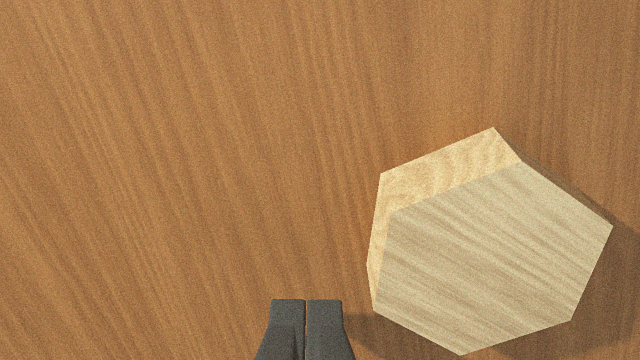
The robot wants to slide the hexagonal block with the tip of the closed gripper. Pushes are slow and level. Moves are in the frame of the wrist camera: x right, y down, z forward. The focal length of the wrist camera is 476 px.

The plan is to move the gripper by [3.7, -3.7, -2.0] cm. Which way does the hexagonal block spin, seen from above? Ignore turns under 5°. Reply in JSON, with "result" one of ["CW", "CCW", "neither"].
{"result": "CW"}
